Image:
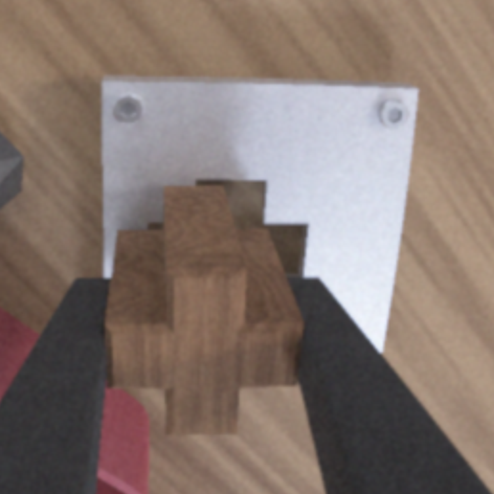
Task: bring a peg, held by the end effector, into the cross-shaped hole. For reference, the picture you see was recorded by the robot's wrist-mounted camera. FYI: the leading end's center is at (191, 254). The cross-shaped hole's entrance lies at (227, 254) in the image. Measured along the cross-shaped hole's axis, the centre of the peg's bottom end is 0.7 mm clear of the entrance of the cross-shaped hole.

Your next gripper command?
Swing the peg's tail end 2° further from the camera, pivoting on its leading end. Move the peg 8 mm to the right and 2 mm further from the camera. Then guide it straight in.

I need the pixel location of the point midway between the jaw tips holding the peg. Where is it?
(197, 293)

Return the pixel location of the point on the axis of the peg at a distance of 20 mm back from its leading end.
(196, 294)

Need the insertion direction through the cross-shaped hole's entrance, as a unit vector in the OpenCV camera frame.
[0.00, -0.34, 0.94]

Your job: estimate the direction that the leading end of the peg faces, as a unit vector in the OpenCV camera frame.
[-0.01, -0.30, 0.95]

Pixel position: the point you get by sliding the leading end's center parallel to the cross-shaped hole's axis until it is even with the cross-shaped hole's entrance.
(191, 252)

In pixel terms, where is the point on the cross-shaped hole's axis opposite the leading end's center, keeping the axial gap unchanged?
(228, 256)
